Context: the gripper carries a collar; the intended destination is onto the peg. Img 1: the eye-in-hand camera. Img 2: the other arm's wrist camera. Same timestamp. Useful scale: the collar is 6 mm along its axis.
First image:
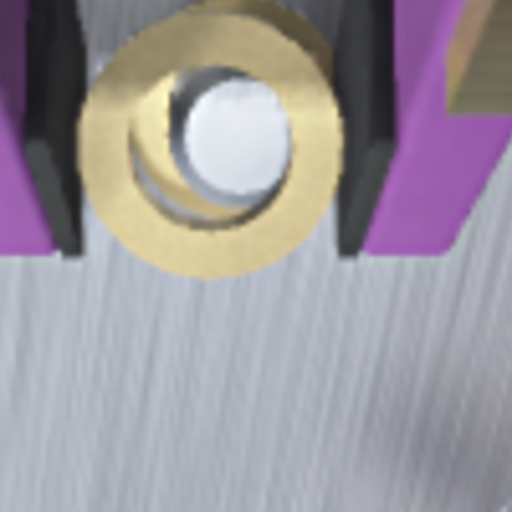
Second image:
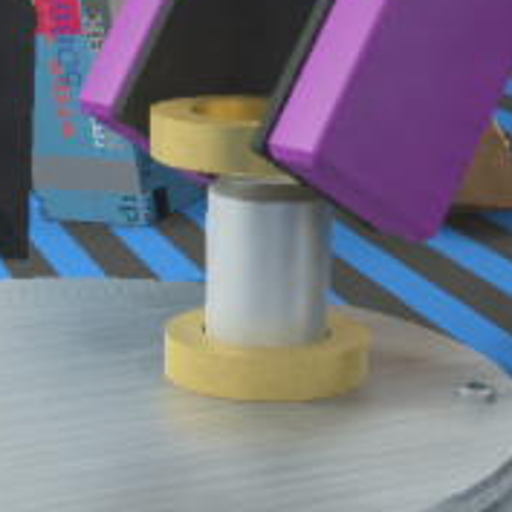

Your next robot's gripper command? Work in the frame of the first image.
Shift the collar 3.4 mm right. Then guide it straight on.
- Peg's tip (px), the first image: [241, 137]
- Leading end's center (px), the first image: [210, 140]
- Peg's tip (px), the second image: [271, 175]
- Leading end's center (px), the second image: [254, 156]
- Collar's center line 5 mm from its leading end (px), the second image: [255, 118]
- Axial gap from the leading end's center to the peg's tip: 1.9 mm
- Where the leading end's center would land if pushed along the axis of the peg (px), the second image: [254, 171]
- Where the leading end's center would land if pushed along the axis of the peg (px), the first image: [210, 137]
